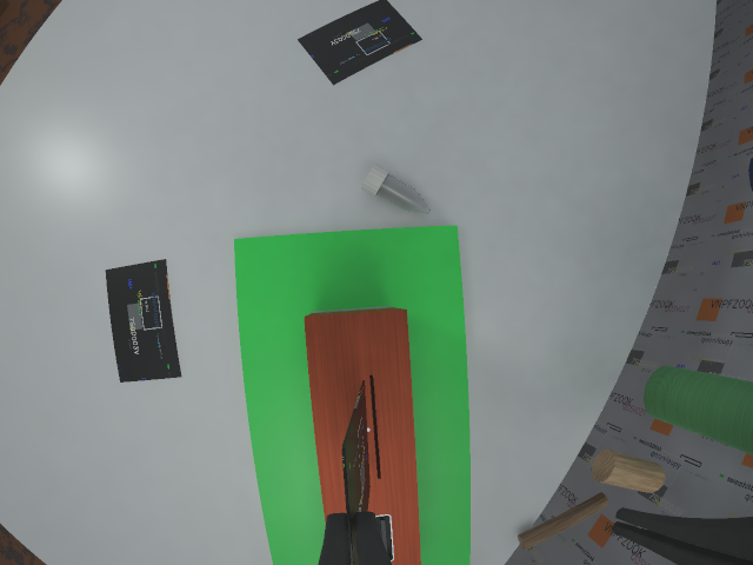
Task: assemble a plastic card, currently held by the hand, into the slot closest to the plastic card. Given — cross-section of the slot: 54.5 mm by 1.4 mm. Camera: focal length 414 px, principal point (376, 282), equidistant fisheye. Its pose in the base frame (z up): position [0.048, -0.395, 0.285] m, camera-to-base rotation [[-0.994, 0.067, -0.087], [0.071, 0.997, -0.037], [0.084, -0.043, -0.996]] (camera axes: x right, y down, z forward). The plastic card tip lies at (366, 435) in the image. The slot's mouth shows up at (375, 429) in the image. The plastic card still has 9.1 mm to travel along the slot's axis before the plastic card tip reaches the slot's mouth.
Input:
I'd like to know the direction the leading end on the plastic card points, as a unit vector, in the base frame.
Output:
[-0.12, -0.01, -0.99]
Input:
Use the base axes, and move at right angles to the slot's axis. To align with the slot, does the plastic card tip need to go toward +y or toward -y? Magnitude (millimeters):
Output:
+y, 0.1 mm
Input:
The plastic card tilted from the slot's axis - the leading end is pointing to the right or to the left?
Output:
right
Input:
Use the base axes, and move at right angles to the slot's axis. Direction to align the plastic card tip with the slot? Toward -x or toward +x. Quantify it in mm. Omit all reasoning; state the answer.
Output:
-x, 5.0 mm
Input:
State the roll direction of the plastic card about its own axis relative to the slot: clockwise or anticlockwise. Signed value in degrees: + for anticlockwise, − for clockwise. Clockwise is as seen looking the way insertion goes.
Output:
-2
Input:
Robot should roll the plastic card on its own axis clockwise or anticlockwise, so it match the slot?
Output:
anticlockwise
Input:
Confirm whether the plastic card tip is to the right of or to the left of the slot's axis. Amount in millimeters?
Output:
left, 4.9 mm
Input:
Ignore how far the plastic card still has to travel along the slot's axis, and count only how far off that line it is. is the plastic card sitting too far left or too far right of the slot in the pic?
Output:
too far left
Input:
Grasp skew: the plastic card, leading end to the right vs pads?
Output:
yes
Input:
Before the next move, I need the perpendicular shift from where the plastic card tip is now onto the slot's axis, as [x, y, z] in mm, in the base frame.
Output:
[-5.0, 0.1, 0.0]
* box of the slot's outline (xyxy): [370, 377, 380, 477]
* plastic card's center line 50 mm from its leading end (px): (359, 481)
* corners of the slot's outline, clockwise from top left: (370, 377), (373, 377), (380, 476), (377, 477)
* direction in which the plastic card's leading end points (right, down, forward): [0.03, 0.03, 1.00]
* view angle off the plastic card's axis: 20°
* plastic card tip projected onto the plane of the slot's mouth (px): (365, 429)
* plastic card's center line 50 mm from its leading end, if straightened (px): (375, 479)
